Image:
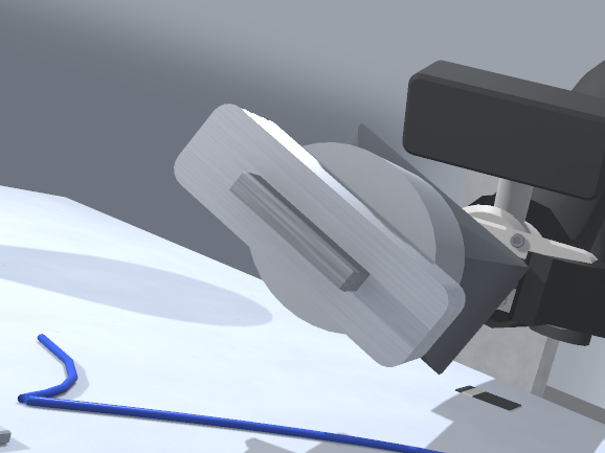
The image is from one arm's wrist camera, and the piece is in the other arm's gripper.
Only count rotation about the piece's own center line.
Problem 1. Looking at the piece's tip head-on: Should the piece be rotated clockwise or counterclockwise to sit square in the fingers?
counterclockwise
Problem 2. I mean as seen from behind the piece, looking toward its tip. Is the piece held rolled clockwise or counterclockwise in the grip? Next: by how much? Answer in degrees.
24 deg counterclockwise
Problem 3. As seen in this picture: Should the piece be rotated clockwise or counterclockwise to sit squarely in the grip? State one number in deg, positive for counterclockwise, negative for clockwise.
+24
